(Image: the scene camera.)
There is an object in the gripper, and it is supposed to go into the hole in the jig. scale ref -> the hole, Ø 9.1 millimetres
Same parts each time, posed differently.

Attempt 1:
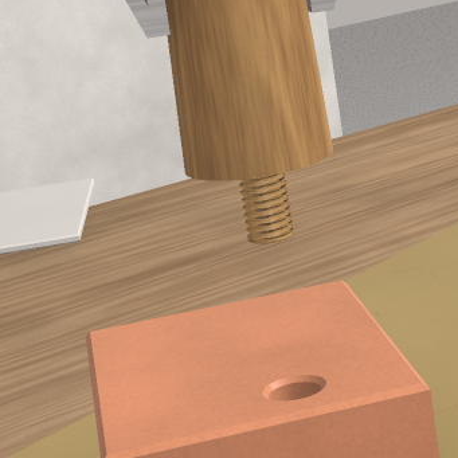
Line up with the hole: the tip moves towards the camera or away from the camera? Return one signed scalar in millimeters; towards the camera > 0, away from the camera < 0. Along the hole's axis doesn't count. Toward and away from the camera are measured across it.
0.4
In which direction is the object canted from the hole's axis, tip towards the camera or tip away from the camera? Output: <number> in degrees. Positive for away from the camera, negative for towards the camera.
0
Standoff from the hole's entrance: 26.7 mm

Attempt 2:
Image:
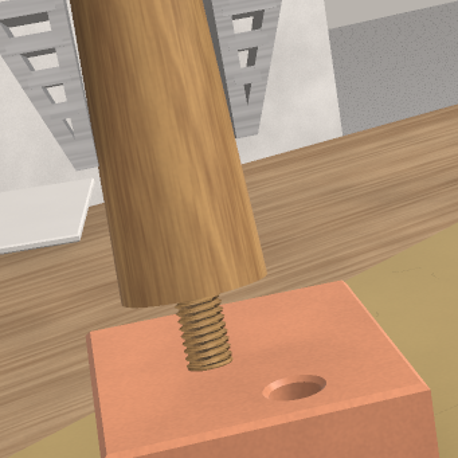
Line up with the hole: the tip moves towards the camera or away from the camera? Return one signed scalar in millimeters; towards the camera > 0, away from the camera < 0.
0.0
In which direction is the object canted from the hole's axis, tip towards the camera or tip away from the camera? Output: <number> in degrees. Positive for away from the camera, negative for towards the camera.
-9
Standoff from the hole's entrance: 6.7 mm

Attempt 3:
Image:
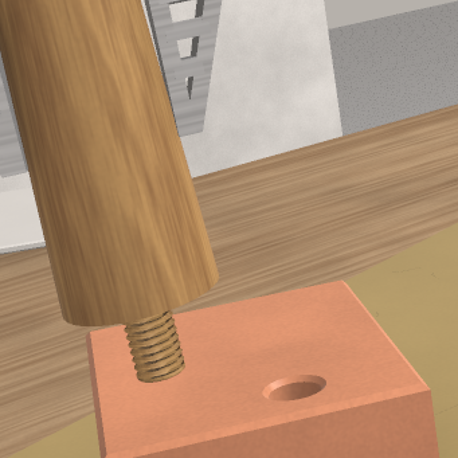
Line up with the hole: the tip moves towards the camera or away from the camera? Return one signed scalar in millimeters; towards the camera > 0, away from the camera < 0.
-12.6
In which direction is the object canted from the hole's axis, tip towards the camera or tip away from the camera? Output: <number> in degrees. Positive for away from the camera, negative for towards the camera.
0
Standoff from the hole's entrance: 11.6 mm

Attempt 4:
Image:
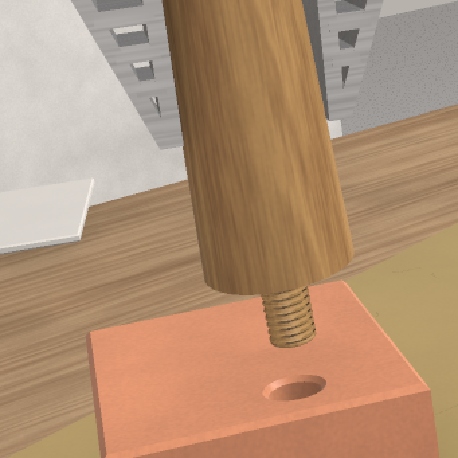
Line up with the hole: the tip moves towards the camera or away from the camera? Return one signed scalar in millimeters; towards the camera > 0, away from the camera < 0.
-6.0
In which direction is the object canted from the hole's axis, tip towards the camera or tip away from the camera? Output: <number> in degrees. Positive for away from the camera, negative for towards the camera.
4
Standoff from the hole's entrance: 10.9 mm

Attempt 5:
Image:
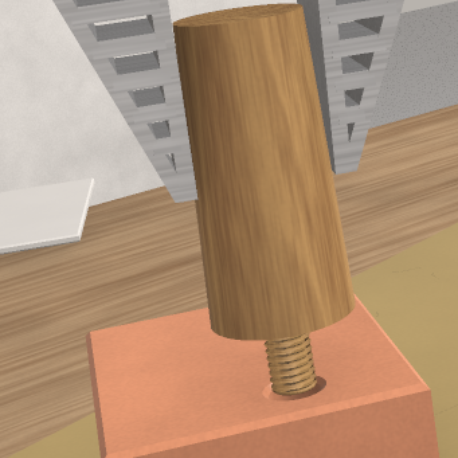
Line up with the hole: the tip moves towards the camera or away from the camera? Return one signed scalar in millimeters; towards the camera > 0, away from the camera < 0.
0.0
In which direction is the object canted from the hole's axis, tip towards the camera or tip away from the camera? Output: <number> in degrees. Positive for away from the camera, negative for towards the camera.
0
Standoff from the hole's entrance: 0.1 mm

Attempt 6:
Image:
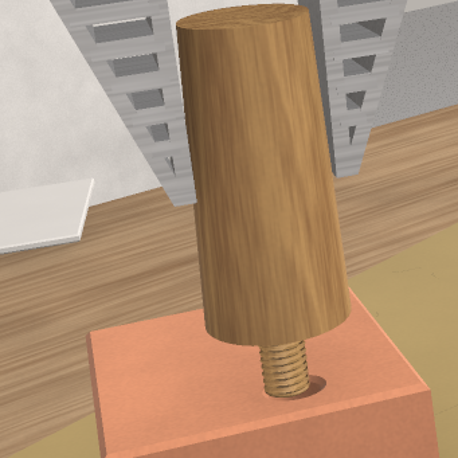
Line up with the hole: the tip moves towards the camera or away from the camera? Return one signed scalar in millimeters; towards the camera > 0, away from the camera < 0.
-0.7
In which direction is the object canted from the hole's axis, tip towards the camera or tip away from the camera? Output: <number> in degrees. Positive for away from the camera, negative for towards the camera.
3
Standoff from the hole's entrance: 0.4 mm

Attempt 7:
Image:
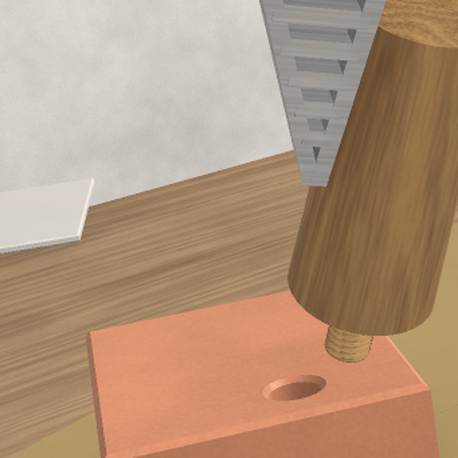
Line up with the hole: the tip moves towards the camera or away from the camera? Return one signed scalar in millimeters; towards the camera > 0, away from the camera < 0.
-2.5
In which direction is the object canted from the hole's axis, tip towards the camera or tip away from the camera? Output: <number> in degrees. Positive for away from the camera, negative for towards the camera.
22
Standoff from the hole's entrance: 6.4 mm

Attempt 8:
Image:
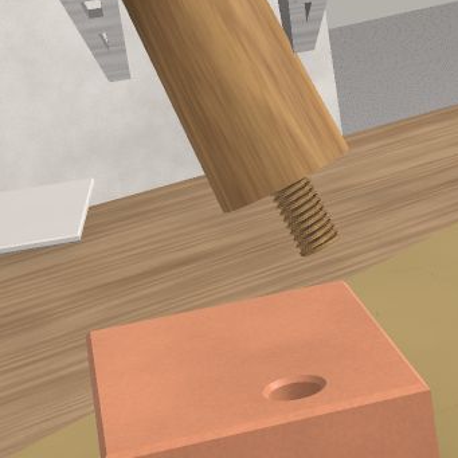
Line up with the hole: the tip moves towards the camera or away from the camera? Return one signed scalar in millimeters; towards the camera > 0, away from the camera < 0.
11.0
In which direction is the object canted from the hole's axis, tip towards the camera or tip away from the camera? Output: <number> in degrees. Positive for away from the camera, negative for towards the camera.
-8
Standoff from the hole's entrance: 20.7 mm
